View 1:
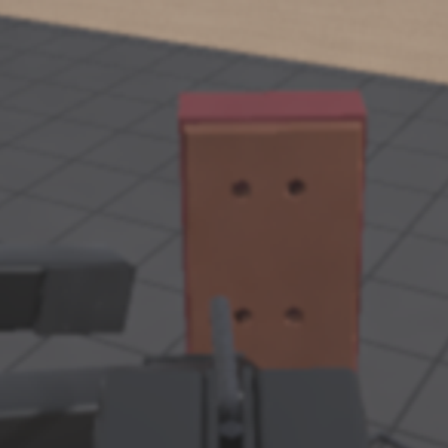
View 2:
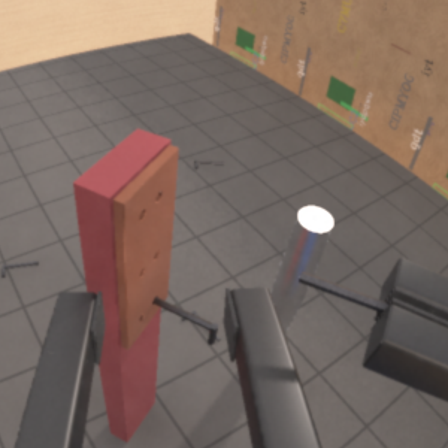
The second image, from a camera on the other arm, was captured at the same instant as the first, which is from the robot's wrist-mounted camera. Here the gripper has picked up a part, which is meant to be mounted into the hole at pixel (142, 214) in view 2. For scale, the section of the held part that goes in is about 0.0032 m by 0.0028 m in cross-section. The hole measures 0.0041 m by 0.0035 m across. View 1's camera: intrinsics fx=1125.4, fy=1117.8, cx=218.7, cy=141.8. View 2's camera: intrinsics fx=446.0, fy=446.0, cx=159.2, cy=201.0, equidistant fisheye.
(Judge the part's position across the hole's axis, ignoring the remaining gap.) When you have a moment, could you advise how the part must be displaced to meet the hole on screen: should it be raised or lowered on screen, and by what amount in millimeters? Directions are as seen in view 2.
Lowered, 1.0 mm
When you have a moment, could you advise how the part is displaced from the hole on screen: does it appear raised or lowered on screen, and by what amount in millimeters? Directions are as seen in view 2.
Raised, 1.0 mm
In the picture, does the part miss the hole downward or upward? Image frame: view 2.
It misses upward in the picture.
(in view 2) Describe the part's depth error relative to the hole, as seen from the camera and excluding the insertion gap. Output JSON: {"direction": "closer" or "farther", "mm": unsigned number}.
{"direction": "closer", "mm": 7.5}
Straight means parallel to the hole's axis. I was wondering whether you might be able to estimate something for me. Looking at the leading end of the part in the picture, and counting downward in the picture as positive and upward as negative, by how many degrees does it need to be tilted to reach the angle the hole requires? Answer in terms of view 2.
-2°
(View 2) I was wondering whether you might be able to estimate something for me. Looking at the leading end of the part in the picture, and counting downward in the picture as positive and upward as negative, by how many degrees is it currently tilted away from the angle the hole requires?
+2°
